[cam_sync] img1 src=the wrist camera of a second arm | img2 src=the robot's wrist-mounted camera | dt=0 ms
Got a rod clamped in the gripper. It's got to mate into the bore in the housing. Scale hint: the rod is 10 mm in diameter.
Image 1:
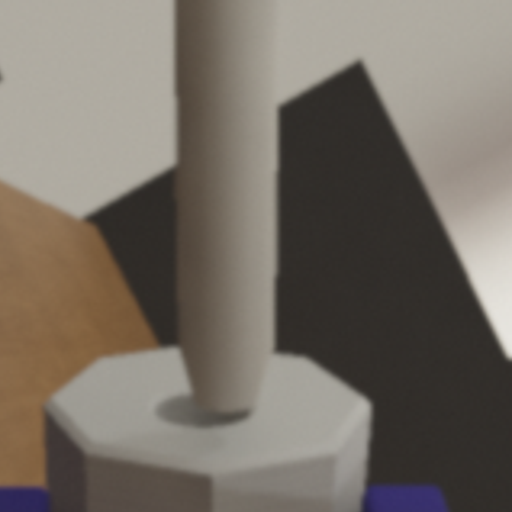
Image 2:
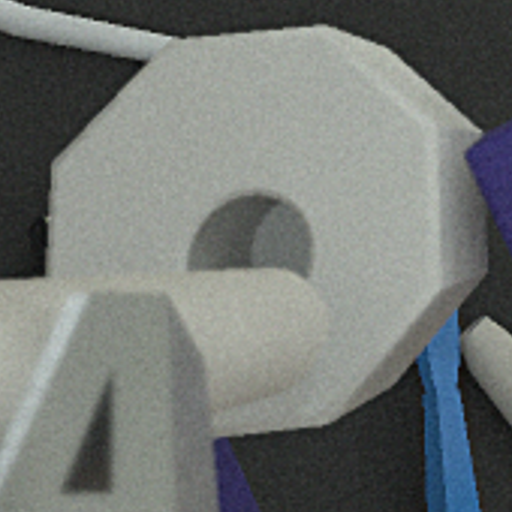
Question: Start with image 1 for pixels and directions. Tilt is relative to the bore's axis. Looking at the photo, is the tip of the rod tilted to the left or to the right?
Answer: To the right.

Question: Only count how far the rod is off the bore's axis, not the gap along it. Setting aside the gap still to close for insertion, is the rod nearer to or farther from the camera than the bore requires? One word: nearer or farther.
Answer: nearer

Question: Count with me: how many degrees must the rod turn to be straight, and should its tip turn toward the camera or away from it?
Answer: 3 degrees, away from the camera.

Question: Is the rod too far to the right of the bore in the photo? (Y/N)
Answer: Y
